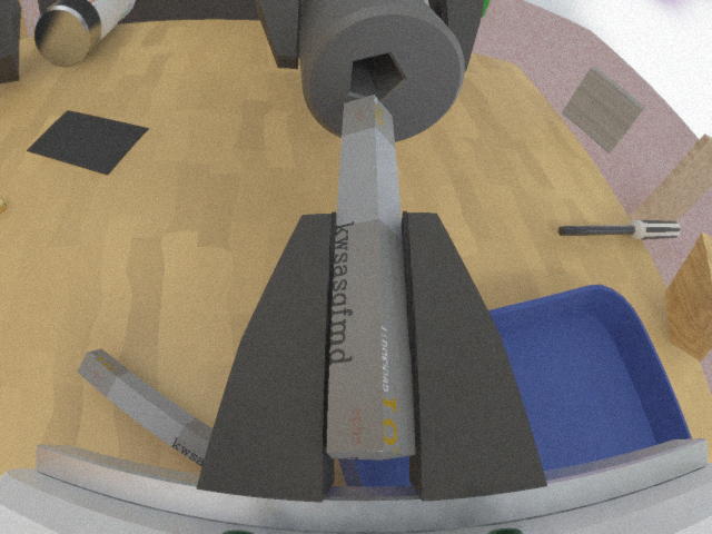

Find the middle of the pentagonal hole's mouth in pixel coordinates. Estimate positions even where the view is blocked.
(375, 78)
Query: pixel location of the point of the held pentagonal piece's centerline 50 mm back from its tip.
(367, 282)
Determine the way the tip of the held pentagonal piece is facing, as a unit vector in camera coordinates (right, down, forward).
[0.00, -0.82, 0.57]
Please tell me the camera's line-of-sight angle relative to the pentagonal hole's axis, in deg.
31°
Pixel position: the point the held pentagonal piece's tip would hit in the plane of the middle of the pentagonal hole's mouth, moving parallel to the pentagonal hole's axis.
(361, 100)
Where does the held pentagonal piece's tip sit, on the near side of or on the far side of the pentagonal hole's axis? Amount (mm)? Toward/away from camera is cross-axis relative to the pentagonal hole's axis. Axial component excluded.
Far side, 5.3 mm
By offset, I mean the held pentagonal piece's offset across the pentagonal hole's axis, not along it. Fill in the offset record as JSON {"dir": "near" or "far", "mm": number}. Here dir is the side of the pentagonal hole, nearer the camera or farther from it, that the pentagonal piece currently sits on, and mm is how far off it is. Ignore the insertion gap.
{"dir": "far", "mm": 5.3}
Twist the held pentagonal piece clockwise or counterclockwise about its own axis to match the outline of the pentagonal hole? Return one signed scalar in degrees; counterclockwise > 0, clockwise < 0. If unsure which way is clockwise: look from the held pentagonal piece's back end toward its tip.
-8
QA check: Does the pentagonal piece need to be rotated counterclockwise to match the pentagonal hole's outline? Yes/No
No
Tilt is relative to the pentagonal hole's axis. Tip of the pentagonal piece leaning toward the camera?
No
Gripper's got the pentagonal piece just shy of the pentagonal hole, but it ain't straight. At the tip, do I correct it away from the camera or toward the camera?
Toward
